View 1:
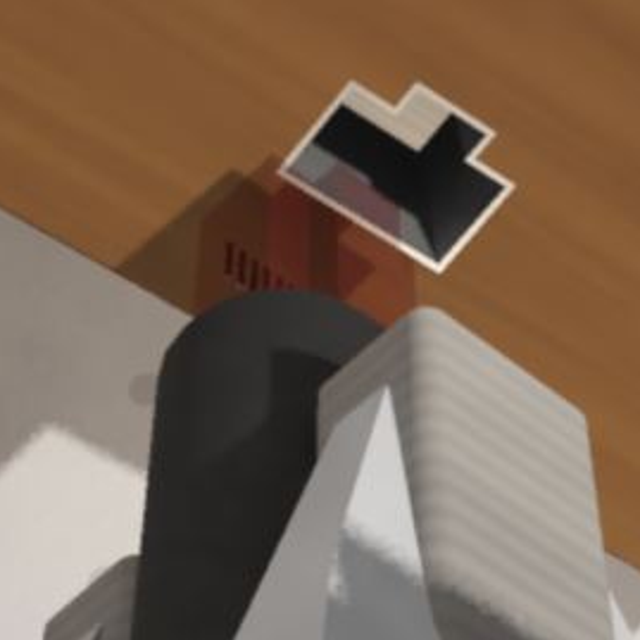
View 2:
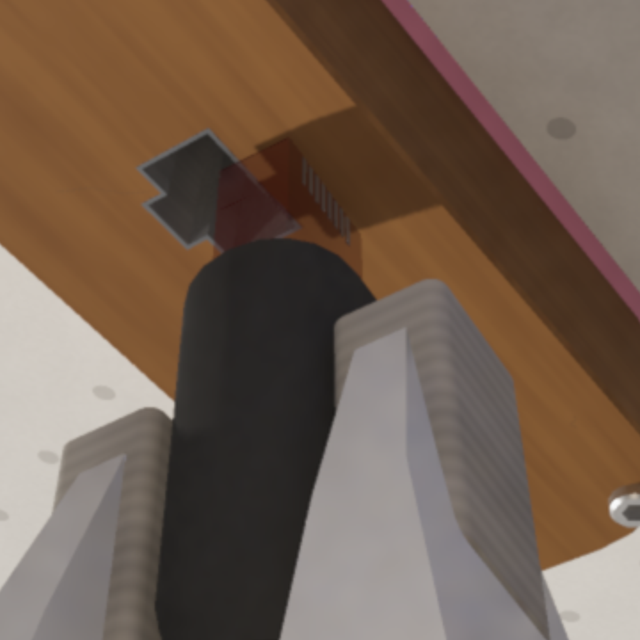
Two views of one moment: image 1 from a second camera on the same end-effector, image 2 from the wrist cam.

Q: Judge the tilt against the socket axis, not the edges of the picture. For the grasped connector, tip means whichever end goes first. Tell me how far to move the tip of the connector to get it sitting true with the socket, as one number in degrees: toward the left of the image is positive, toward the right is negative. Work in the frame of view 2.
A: -4°
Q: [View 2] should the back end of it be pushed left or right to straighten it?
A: left
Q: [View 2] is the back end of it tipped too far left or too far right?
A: right
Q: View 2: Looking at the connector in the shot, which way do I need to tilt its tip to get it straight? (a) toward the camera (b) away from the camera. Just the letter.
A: a
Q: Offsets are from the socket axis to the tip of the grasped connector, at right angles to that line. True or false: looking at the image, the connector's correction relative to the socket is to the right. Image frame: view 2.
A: False
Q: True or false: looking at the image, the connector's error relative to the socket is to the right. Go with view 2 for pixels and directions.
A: True
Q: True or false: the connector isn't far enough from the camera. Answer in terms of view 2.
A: True
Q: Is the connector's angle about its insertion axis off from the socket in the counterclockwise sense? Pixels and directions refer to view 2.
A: No.
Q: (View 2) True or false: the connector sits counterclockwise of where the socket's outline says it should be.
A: False.
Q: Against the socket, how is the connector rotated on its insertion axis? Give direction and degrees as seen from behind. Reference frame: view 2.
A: Clockwise 5°
